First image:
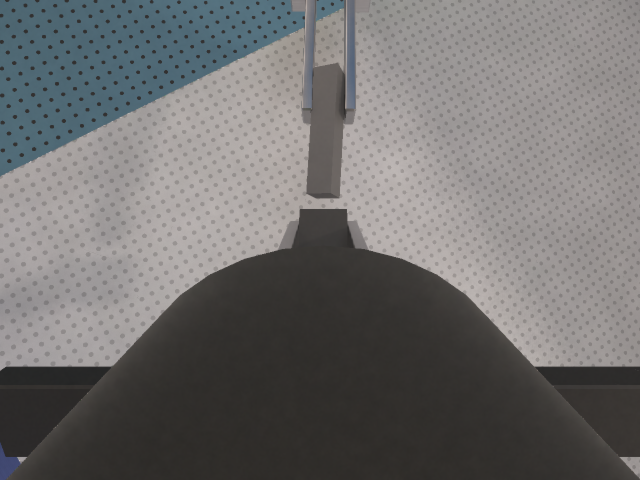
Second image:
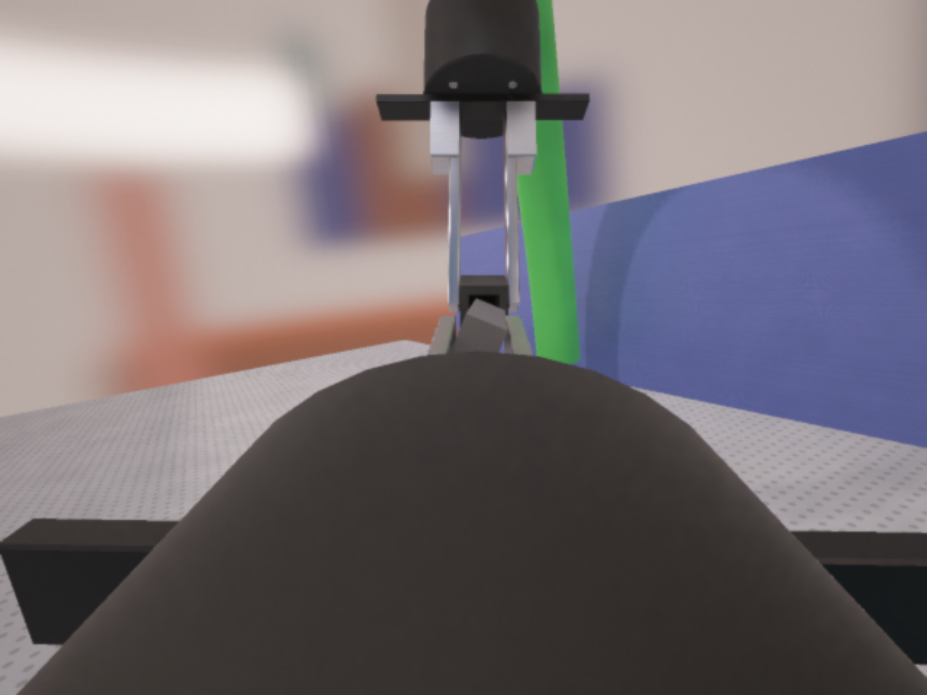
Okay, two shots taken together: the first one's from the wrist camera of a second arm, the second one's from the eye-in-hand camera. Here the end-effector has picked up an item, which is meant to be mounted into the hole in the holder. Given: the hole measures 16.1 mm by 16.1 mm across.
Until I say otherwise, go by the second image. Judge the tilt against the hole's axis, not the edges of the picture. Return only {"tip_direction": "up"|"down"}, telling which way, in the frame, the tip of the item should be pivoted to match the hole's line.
{"tip_direction": "up"}
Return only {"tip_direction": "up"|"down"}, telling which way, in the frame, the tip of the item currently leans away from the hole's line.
{"tip_direction": "down"}
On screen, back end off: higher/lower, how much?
Higher, 8°
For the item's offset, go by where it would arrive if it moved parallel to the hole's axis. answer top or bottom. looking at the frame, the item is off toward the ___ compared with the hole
bottom
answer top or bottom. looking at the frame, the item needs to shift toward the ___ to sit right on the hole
top
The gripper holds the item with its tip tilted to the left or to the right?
The tip is tilted to the right.
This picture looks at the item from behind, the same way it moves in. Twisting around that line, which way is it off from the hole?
Clockwise.
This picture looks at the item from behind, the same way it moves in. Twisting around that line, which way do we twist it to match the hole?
Counterclockwise.
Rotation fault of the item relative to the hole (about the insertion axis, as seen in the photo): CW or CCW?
CW
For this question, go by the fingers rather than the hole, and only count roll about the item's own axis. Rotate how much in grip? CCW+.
+22°
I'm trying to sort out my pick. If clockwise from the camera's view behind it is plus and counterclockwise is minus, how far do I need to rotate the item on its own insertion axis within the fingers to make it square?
-22°
